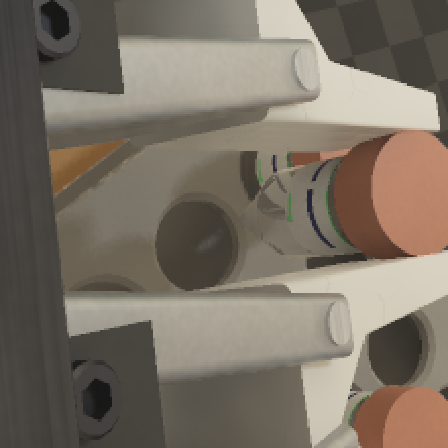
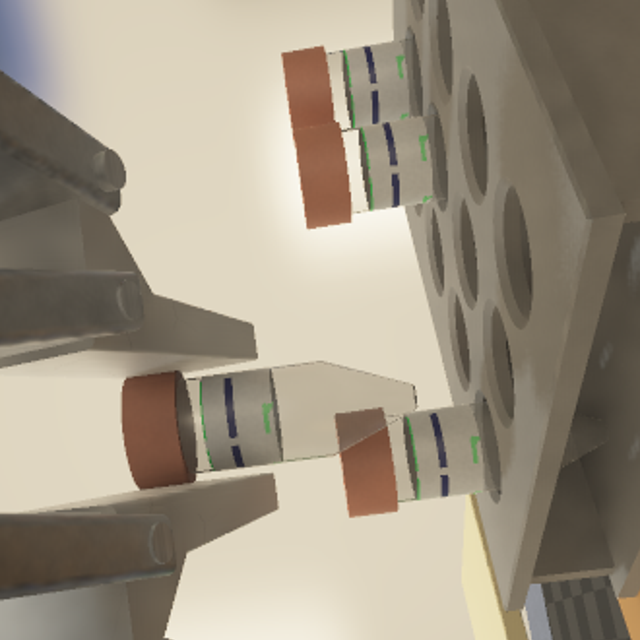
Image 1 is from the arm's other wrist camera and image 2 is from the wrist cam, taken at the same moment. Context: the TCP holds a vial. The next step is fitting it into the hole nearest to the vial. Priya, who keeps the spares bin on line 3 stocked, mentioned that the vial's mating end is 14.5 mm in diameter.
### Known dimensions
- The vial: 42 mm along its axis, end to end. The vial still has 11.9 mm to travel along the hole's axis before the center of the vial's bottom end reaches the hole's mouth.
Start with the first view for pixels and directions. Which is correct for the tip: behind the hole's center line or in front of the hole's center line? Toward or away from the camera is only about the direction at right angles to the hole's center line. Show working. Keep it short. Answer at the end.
The first view: tip at (250, 220), hole at (201, 245)
The second view: tip at (415, 396), hole at (497, 363)
Let g be the gap along the axis, d the offset away from the first view's camera, and s the offset downward in the first view
s ≈ -2.9 mm
In the first view it looks 8.6 mm out along the axis: 0.5 g + 0.87 d + 0.01 s = 8.6
In the second view it looks 12.2 mm out along the axis: 0.98 g + 0.19 d + 0.02 s = 12.2
Solving: g = 11.9 mm, d = 3.1 mm
=> behind
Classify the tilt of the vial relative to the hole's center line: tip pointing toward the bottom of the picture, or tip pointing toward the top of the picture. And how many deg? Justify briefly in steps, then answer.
Tip at (250, 220)
30 mm back along its center line: (362, 202)
If it were straight, that would be at (361, 200)
The difference has a component of 1.7 px toward the bottom of the picture
At about 6.81 px/mm, that's 1.7 / 6.81 = 0.2 mm
Its tail end leans asin(0.2 / 30) = 0° that way
=> 0 degrees
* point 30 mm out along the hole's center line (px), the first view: (300, 229)
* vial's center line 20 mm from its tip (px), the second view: (281, 414)
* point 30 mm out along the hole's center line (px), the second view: (290, 392)
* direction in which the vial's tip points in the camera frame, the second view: [0.99, -0.13, -0.11]
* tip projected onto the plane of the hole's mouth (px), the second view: (496, 385)
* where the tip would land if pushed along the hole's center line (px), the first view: (214, 226)
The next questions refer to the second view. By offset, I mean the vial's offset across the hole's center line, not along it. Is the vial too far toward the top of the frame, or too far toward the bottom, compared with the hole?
Too far toward the bottom
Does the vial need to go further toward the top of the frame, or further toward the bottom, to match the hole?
Further toward the top
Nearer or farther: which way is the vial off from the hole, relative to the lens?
Farther
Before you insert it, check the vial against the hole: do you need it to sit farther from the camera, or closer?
Closer
